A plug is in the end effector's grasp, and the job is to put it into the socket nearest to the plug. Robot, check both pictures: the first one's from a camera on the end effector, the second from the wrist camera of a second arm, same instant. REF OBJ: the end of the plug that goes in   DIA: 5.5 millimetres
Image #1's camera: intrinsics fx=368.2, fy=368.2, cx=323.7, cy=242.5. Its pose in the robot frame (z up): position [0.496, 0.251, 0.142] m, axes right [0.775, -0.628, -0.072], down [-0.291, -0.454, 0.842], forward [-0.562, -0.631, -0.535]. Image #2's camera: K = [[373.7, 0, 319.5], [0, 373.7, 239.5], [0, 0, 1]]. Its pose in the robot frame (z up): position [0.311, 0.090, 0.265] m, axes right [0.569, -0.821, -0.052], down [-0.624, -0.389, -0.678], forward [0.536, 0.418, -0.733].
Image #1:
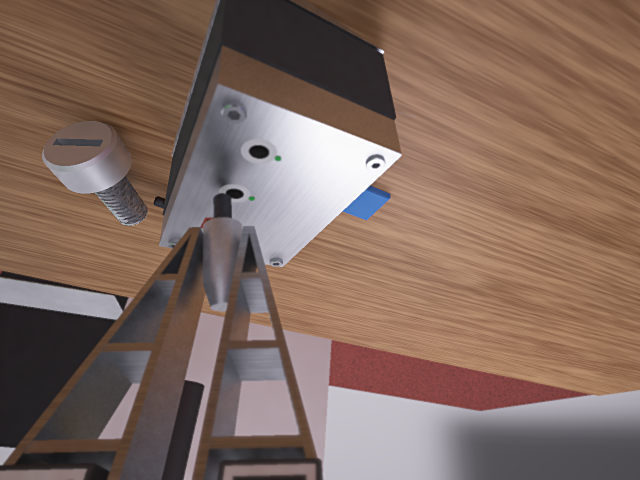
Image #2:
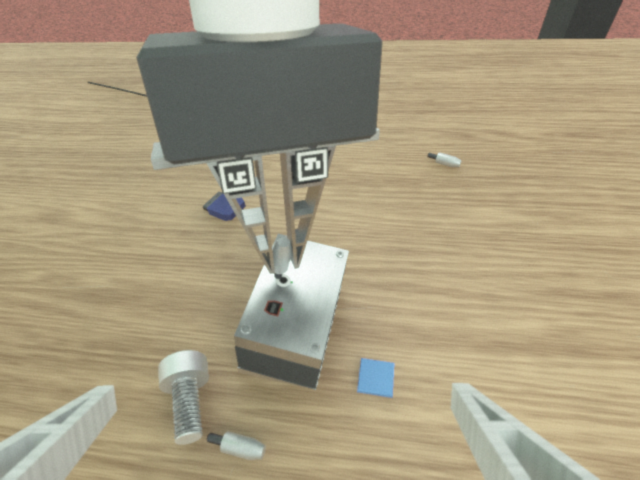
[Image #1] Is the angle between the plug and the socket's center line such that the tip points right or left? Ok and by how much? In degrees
left, 5 degrees

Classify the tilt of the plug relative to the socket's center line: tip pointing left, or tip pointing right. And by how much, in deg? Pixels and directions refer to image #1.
left, 5 degrees

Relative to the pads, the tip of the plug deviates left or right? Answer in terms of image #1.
left
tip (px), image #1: [222, 196]
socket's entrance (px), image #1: [234, 193]
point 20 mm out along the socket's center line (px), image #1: [231, 249]
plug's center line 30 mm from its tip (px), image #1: [224, 287]
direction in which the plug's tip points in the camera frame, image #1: [-0.14, -0.89, 0.44]
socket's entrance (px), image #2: [283, 280]
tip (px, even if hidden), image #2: [277, 276]
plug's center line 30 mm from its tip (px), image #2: [282, 248]
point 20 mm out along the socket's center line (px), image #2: [284, 261]
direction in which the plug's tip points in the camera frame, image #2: [-0.18, 0.64, 0.75]
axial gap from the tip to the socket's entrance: 2.4 mm
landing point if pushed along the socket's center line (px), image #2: [277, 278]
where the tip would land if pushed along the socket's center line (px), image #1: [222, 190]

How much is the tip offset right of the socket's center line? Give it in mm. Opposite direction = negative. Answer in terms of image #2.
-3.7
